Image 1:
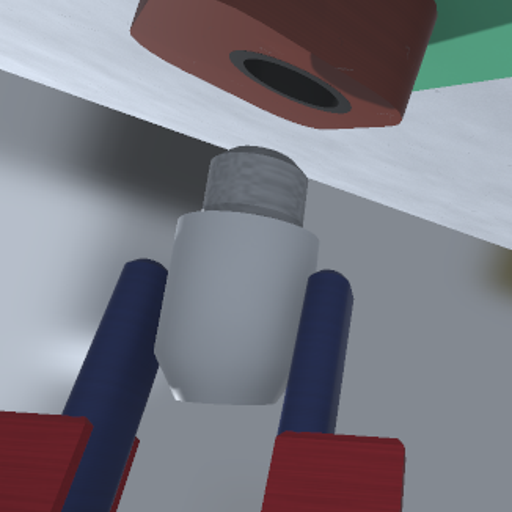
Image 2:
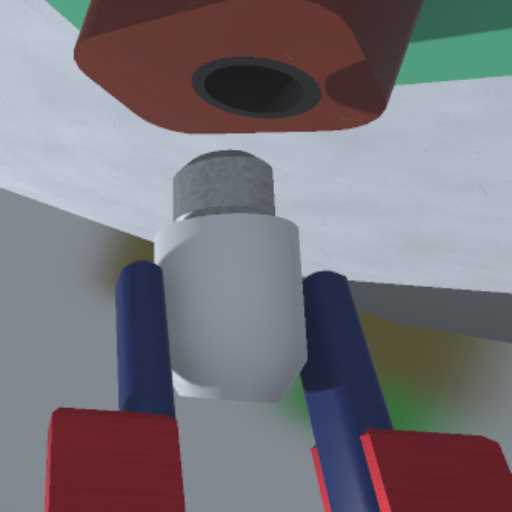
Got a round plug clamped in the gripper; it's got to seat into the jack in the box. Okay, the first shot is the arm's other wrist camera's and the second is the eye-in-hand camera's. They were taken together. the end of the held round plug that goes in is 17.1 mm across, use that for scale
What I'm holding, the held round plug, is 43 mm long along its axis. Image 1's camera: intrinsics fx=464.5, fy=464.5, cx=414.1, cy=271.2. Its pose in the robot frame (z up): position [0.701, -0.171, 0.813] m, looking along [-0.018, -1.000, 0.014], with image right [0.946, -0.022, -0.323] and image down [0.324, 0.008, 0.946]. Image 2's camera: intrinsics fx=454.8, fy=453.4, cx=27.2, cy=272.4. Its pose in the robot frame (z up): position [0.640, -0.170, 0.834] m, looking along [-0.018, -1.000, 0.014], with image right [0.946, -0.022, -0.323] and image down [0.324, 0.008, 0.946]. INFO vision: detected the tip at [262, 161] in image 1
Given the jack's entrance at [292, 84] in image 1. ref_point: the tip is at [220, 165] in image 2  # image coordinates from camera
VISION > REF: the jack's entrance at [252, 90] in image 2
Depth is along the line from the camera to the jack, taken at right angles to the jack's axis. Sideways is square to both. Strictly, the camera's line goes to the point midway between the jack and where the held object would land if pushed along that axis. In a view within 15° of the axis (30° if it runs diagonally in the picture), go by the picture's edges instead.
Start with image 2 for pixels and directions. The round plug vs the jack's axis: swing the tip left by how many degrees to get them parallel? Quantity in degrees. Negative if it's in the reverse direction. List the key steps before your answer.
Tip at [220, 165]
30 mm back along its center line: [225, 324]
If it were straight, that would be at [168, 315]
The difference has a component of 55.7 px right
At about 5.91 px/mm, that's 55.7 / 5.91 = 9.4 mm
Its back end leans asin(9.4 / 30) = 18° that way, so its tip points left
=> -18
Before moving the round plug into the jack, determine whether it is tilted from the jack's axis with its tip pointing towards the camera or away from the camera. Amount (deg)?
Away, 9°
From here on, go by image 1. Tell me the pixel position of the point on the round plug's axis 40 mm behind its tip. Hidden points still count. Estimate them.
[229, 385]
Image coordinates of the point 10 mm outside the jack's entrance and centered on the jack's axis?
[275, 137]
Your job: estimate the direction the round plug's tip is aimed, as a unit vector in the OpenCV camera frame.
[0.06, -0.97, 0.22]
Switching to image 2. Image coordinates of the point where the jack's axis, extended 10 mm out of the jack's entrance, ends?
[234, 141]
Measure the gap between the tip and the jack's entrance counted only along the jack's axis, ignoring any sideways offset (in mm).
14.9 mm
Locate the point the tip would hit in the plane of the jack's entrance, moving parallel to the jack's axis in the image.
[246, 89]
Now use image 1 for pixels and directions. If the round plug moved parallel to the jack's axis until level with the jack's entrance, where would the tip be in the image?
[288, 84]
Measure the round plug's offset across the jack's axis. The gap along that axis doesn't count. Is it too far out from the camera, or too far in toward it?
Too far out from the camera, 0.7 mm.
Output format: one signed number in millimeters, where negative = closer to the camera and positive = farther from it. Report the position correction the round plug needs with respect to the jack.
-0.7
